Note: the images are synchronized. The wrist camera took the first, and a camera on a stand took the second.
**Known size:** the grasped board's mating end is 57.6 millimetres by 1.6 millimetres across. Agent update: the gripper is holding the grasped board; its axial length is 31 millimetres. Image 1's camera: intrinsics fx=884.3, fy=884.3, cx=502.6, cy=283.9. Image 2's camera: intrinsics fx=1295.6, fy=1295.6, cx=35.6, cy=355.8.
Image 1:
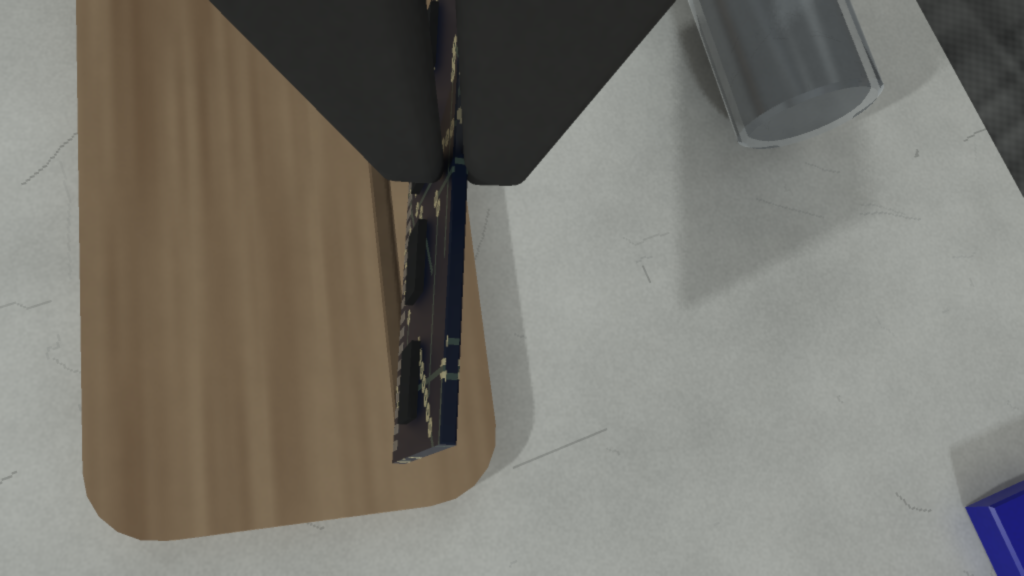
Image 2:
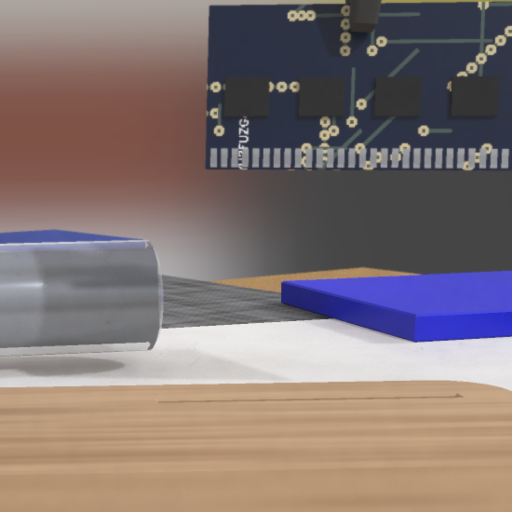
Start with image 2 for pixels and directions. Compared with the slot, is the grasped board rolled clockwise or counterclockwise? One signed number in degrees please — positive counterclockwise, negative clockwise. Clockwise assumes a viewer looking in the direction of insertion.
-9
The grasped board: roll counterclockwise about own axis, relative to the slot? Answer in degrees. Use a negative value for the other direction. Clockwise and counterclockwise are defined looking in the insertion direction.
-9
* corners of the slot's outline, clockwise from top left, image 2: (157, 398), (455, 393), (461, 397), (159, 402)
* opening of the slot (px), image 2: (308, 397)
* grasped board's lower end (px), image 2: (357, 170)
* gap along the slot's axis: 44 mm
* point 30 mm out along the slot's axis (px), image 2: (312, 245)
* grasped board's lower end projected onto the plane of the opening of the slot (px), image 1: (394, 318)
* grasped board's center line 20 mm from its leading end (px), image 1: (440, 190)
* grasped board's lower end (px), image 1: (411, 242)
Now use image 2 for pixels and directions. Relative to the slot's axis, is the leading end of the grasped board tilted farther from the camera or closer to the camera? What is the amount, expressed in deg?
5° closer
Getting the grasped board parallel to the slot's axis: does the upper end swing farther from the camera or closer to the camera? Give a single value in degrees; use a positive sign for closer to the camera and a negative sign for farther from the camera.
5
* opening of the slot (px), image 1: (391, 274)
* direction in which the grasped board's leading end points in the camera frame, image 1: [-0.26, 0.25, 0.93]
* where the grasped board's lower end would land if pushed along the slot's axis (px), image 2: (350, 397)
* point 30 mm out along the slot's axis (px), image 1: (400, 219)
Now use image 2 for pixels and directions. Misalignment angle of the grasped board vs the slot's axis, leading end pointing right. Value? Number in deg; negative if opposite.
0
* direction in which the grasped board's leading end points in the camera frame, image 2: [-0.01, 1.00, 0.08]
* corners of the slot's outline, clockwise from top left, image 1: (367, 126), (384, 125), (417, 436), (398, 438)
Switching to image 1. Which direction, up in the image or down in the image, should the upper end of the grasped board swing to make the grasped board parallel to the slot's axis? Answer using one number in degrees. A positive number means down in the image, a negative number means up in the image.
-1
